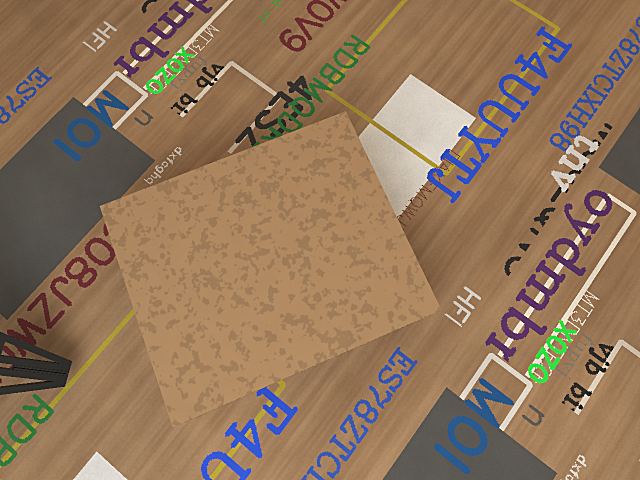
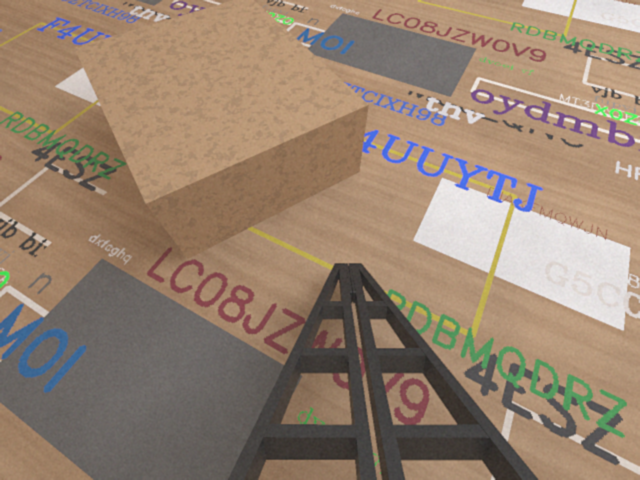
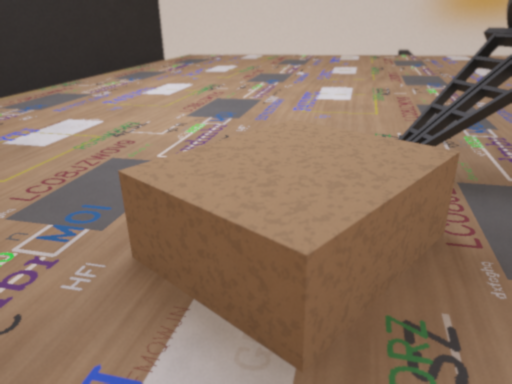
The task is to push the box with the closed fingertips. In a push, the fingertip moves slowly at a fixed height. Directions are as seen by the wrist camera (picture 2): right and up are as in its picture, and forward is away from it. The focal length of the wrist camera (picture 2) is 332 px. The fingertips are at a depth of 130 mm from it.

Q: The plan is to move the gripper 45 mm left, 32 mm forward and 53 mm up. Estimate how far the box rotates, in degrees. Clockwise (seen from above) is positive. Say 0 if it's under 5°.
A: 0

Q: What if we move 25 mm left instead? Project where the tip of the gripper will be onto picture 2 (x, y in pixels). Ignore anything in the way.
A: (284, 268)

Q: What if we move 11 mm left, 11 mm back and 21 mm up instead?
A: (319, 211)

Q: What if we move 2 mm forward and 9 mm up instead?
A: (347, 244)

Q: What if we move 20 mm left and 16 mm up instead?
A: (298, 226)
